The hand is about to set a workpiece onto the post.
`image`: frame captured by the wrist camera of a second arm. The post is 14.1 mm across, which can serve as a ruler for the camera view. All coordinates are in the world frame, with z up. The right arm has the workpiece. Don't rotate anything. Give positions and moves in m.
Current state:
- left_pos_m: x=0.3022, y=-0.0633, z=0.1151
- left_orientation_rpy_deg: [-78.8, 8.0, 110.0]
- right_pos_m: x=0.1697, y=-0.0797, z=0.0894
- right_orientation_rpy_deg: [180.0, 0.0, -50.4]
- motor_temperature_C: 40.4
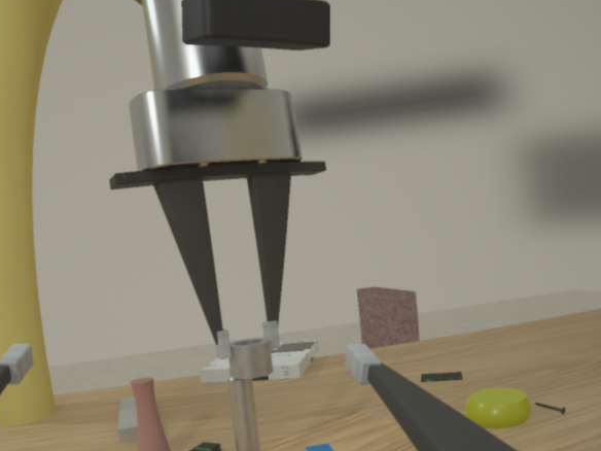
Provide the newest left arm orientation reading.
[-78.8, 8.0, 110.0]
